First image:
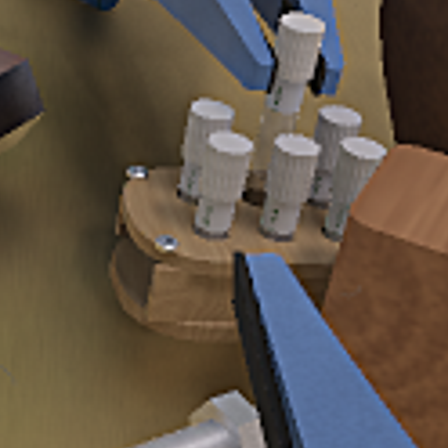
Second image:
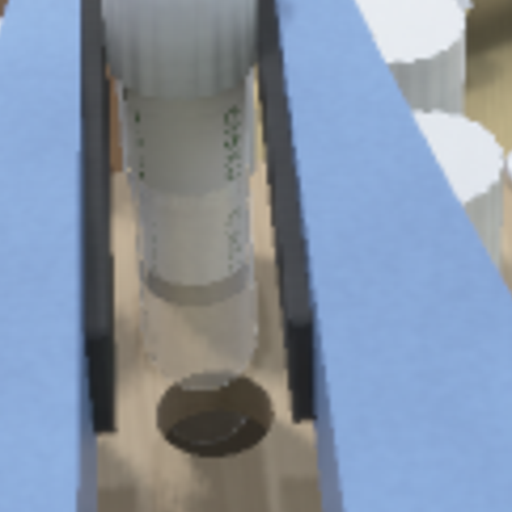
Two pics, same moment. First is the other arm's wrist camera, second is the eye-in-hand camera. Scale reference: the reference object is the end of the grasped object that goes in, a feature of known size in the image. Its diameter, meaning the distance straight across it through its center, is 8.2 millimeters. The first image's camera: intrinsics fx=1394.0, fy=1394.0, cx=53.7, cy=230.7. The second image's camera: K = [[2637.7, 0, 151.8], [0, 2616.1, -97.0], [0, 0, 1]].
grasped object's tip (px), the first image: (263, 178)
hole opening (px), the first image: (257, 197)
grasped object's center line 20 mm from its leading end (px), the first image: (282, 105)
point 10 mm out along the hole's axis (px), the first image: (265, 161)
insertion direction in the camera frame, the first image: [-0.13, 0.85, 0.52]
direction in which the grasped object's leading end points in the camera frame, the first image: [-0.13, 0.83, 0.55]
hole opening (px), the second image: (214, 413)
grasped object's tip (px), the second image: (202, 374)
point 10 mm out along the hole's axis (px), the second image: (209, 316)
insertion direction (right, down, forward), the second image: [0.05, 0.82, 0.58]
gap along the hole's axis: 0.005 m
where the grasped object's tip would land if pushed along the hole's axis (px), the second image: (205, 422)
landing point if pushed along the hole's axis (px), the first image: (259, 196)
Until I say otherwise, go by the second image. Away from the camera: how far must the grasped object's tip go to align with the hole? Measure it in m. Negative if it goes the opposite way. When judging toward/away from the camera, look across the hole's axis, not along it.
0.001
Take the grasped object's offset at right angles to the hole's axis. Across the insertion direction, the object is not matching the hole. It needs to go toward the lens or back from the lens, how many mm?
Back from the lens, 1 mm.
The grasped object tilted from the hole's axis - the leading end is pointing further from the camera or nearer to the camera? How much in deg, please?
2° nearer
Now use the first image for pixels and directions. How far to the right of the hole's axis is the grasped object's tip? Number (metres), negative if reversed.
0.000
